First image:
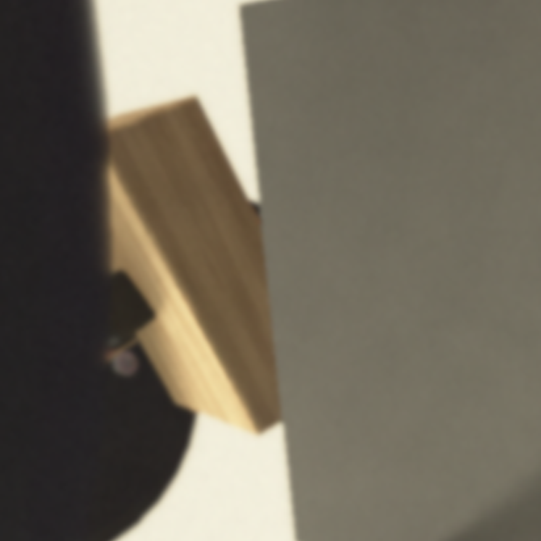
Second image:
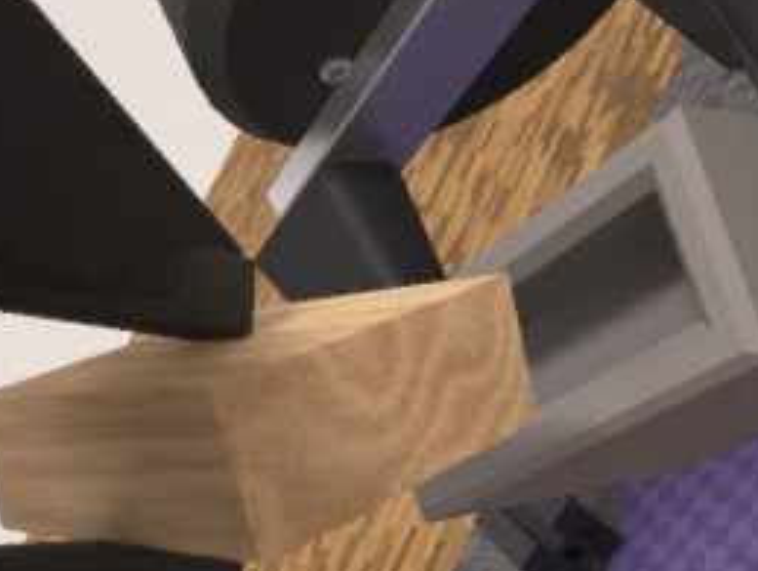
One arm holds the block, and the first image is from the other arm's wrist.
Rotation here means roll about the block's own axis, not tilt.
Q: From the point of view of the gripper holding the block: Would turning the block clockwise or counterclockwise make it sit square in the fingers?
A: Clockwise

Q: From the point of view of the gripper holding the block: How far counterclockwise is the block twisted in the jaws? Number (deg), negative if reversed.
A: 2

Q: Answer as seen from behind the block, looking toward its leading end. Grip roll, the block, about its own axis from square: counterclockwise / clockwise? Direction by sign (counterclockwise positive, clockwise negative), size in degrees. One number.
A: 2

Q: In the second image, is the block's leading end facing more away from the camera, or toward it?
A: Away

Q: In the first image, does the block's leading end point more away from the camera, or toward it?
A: Toward
